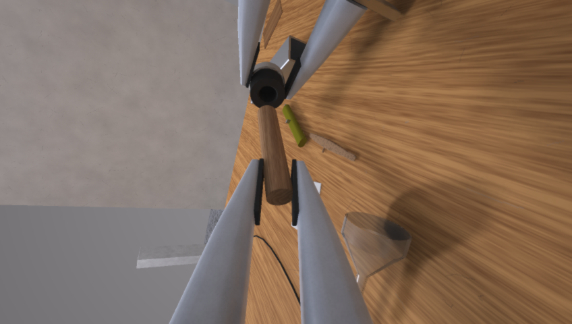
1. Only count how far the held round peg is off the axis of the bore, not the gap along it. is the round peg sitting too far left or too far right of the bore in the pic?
too far left
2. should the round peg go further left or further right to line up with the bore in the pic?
further right
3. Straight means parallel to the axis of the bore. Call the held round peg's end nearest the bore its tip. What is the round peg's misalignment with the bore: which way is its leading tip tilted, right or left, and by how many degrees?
Left, 3 degrees
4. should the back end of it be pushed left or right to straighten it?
left
